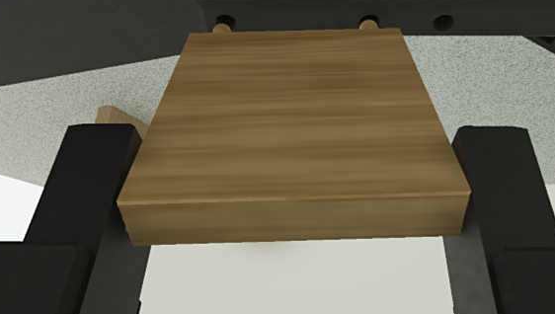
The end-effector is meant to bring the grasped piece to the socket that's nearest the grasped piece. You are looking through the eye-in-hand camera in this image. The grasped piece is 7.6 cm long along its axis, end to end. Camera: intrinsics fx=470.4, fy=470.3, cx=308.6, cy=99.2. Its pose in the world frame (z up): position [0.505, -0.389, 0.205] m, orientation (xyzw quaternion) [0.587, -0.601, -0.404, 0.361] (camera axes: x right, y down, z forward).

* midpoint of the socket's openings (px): (297, 22)
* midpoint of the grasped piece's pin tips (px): (295, 29)
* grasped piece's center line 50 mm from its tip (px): (295, 128)
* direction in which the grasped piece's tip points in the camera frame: [-0.02, -0.55, 0.84]
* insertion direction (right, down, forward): [0.02, -0.75, 0.66]
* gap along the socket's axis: 3 mm
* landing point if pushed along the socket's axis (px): (295, 23)
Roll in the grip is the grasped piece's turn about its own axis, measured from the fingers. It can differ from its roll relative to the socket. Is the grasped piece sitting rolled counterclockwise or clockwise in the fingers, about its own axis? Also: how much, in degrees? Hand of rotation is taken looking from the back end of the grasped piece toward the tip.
0°
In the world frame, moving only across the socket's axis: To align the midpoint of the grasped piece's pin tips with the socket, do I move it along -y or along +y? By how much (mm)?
-y, 1 mm
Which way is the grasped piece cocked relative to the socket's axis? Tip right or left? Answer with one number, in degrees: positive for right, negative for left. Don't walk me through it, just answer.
-1
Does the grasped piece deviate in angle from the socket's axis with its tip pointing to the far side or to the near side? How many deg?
far side, 16°
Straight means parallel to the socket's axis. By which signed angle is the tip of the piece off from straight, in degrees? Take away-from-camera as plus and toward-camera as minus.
+16°
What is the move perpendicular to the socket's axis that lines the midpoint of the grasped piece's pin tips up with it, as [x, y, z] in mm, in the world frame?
[0.1, -0.5, 0.0]
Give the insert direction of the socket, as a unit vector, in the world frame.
[-0.28, 0.03, -0.96]
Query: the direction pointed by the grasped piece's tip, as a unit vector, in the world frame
[-0.53, 0.08, -0.84]
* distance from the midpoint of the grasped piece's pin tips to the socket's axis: 1 mm
